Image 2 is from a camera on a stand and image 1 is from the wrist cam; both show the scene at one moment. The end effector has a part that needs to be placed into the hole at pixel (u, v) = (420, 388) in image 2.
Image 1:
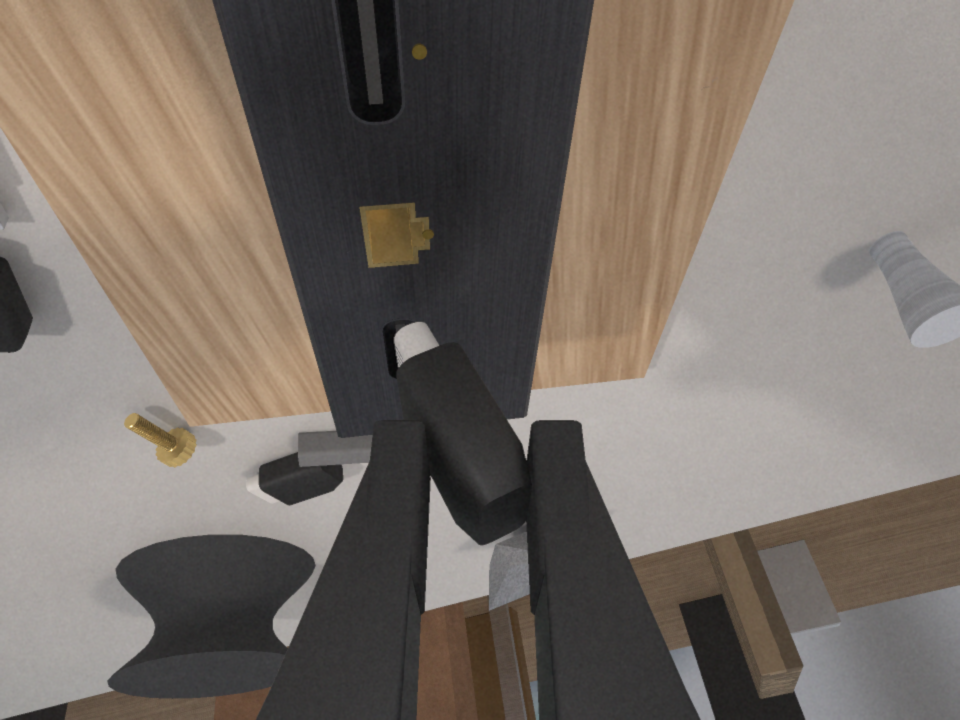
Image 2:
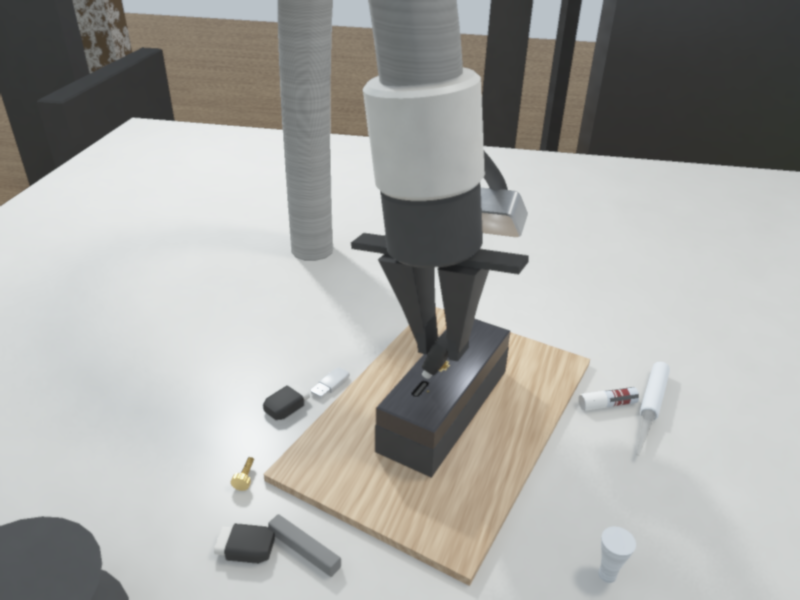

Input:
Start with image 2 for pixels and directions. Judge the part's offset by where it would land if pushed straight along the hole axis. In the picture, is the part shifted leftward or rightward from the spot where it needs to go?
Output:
It's shifted rightward.

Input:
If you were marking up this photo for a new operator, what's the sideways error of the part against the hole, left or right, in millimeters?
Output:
Right, 7.0 mm

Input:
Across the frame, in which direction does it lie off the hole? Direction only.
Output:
right

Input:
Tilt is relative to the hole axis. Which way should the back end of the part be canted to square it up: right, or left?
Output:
It should be canted left.

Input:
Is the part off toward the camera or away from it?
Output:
away

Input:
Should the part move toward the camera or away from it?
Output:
toward

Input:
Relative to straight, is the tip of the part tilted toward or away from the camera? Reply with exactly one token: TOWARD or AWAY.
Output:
AWAY

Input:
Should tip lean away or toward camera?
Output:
toward
